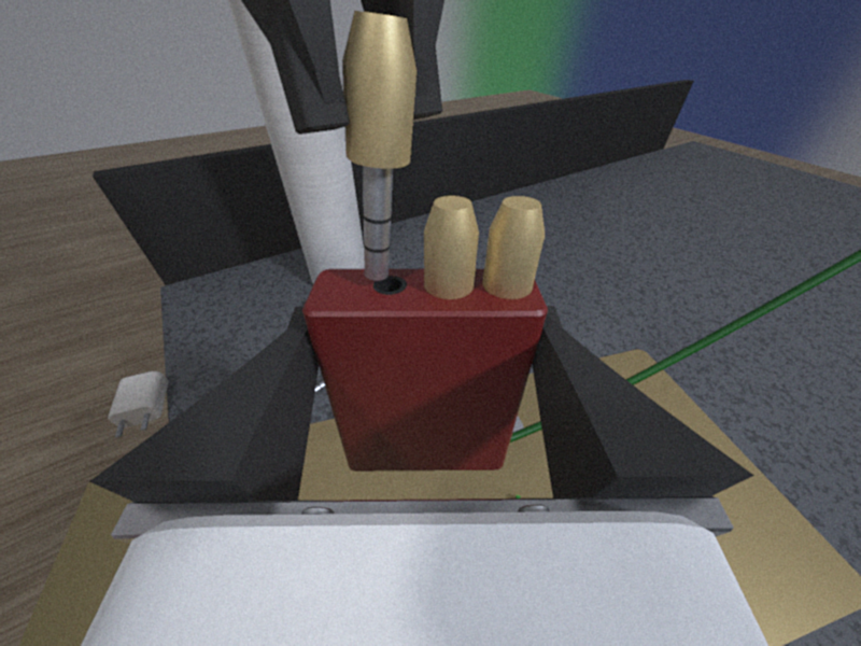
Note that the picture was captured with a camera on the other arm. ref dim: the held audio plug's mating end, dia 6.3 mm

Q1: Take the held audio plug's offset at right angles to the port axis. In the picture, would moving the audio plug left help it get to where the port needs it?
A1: No
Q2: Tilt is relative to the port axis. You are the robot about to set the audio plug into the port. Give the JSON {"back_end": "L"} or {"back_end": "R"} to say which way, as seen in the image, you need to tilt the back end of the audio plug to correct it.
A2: {"back_end": "L"}
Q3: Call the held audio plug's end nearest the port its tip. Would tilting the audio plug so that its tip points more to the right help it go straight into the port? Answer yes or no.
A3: yes
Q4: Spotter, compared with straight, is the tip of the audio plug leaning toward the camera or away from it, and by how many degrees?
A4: Away from the camera, 2°
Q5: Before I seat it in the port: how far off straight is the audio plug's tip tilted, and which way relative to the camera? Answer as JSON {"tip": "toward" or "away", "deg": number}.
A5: {"tip": "away", "deg": 2}
